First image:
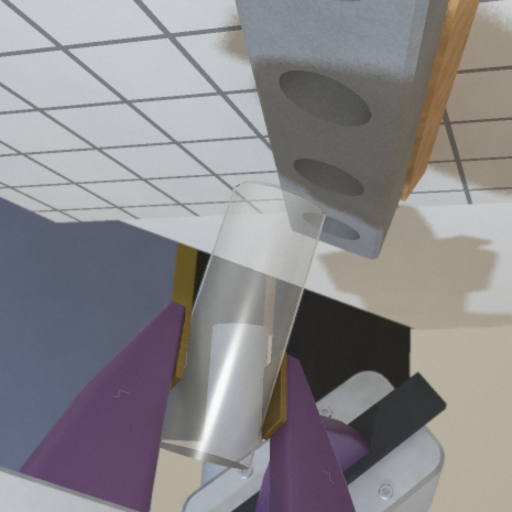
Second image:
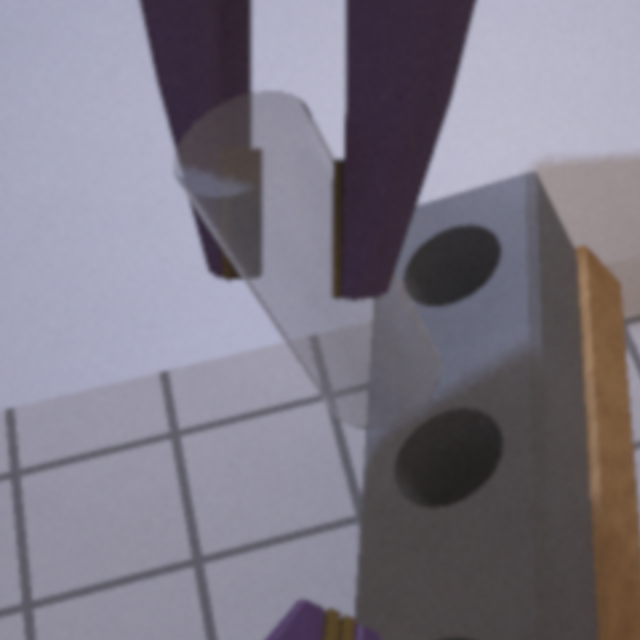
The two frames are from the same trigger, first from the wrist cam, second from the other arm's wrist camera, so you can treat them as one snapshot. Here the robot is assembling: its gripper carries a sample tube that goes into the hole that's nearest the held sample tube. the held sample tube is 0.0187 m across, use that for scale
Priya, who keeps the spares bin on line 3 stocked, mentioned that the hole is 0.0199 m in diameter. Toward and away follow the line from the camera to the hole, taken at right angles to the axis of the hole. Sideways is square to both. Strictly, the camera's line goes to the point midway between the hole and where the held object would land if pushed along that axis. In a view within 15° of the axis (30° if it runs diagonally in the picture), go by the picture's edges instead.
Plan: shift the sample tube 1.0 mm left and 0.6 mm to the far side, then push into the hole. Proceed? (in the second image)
No. That move goes the wrong way. Tilt the sample tube's back end 4° left and 3° to the far side, pivoting on its leading end. Shift the sample tube 1.0 mm right and 0.6 mm to the far side. Then push it straight in.
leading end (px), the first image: (280, 199)
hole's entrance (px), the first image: (324, 99)
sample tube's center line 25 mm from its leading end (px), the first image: (242, 321)
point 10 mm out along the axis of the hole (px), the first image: (306, 142)
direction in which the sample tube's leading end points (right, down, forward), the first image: [0.27, -0.94, 0.23]
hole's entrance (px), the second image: (448, 456)
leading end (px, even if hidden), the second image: (386, 383)
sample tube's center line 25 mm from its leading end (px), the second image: (321, 275)
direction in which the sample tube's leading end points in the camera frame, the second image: [0.25, 0.54, 0.80]
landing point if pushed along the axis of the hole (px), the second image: (445, 462)
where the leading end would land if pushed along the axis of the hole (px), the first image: (322, 101)
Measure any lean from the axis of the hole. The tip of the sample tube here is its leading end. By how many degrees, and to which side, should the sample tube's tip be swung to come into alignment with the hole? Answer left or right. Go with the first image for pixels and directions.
5 degrees, right
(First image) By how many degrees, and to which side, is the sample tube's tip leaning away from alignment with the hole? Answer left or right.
5 degrees, left
